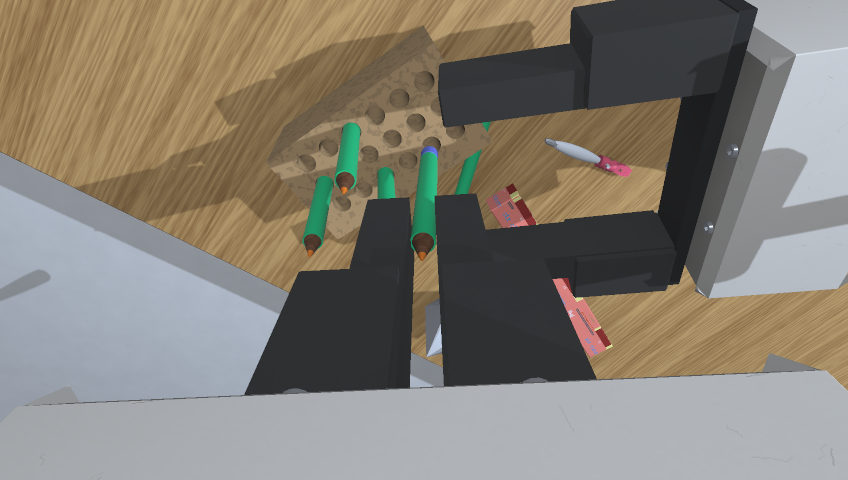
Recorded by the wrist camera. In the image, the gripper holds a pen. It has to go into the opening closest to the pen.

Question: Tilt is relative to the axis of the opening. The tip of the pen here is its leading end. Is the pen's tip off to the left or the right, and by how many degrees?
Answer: The right, 6°
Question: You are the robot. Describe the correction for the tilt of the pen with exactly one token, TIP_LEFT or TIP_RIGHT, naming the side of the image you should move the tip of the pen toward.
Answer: TIP_LEFT
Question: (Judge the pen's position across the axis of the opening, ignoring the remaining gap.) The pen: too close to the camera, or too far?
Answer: Too far
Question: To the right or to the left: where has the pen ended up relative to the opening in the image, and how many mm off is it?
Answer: To the left, 2.0 mm
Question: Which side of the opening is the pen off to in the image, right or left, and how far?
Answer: Left, 2.0 mm
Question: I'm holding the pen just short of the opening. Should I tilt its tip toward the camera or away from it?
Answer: Toward the camera.
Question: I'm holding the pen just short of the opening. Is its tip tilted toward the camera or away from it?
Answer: Away from the camera.
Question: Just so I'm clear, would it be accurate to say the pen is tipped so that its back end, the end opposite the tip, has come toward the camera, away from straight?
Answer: Yes
